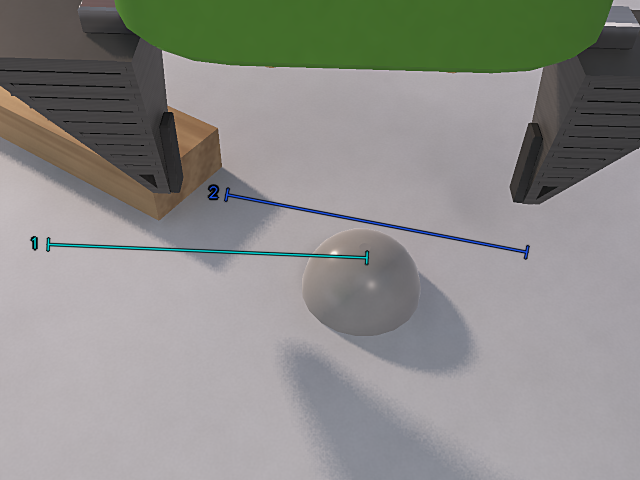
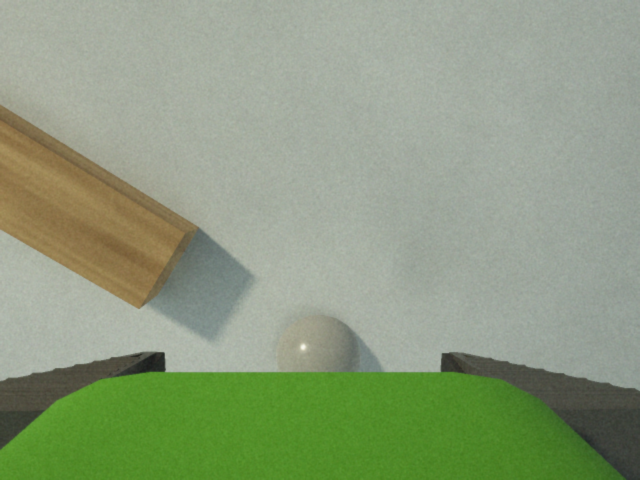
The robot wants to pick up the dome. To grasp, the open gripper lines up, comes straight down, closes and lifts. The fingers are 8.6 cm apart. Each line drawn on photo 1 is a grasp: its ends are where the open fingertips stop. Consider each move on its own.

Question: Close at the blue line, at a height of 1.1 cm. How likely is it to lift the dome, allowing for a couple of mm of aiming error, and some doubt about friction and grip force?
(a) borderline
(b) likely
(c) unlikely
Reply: c

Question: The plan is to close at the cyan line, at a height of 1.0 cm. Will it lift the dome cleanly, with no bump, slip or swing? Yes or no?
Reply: No
